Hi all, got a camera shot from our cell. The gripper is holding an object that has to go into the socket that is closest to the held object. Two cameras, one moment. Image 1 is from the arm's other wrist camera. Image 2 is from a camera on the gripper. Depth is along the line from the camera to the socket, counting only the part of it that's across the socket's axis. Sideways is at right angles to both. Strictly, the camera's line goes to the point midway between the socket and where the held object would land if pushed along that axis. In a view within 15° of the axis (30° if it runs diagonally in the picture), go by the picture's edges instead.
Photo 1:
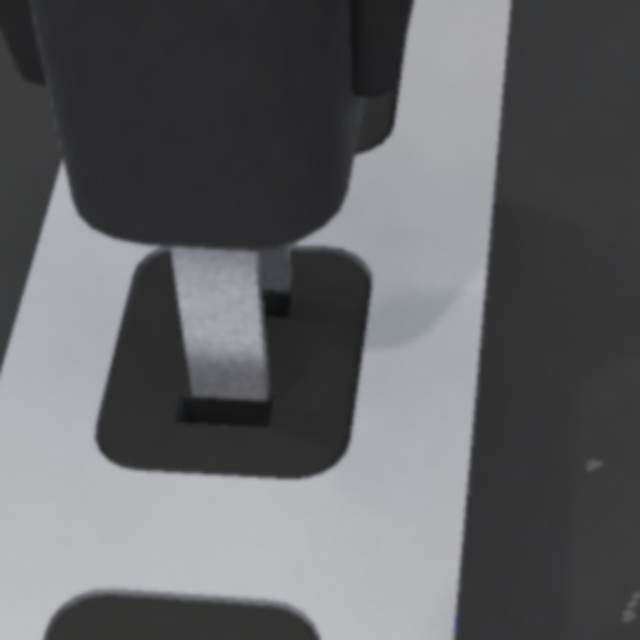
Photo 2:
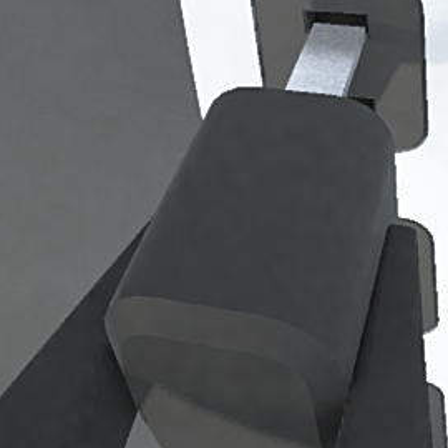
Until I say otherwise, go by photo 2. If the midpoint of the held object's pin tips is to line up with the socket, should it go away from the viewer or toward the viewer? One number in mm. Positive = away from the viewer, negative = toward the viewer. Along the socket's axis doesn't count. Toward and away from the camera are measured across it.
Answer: 1
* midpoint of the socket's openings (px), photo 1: [236, 353]
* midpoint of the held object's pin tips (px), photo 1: [243, 339]
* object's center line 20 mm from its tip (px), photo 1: [224, 137]
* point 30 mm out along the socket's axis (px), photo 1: [203, 32]
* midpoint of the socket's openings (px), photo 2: [340, 66]
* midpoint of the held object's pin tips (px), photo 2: [343, 71]
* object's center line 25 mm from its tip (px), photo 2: [295, 209]
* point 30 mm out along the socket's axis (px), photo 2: [281, 234]
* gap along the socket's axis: 1 mm
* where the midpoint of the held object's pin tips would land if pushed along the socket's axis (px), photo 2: [345, 65]
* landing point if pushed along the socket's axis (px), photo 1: [244, 351]
